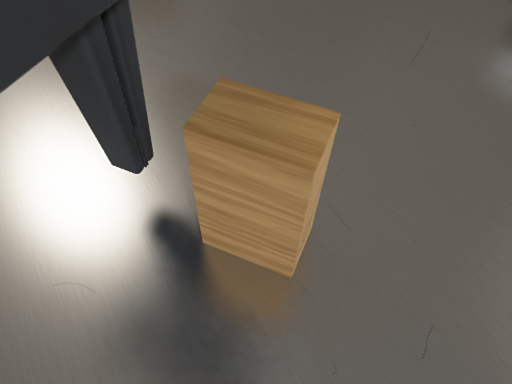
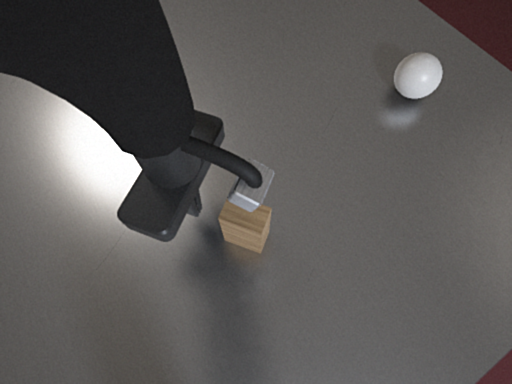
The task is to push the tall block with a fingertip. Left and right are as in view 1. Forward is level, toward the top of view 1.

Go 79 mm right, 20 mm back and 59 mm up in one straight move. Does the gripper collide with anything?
Yes
